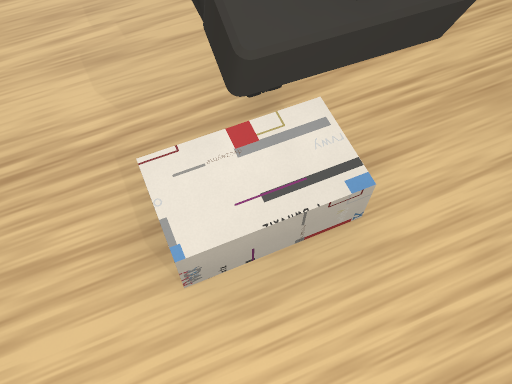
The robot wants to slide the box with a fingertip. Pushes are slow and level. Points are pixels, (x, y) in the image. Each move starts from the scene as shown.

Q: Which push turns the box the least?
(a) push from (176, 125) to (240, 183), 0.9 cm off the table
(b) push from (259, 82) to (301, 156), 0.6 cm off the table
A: (a)

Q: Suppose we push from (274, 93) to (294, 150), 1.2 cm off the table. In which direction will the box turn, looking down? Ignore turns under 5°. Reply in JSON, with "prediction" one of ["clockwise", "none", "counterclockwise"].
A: {"prediction": "clockwise"}

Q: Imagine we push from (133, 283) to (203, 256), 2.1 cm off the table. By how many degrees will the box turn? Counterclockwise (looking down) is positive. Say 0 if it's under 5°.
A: 9

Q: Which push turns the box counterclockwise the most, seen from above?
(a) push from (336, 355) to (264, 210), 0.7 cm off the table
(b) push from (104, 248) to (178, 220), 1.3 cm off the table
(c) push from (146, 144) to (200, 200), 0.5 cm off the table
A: (c)

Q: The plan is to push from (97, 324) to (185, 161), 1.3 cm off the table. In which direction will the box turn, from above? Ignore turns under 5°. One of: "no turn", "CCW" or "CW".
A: CW

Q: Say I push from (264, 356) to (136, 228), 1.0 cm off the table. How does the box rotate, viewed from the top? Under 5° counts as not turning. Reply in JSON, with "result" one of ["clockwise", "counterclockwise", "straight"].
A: {"result": "clockwise"}

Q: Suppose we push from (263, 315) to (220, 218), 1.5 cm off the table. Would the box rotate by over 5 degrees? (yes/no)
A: yes
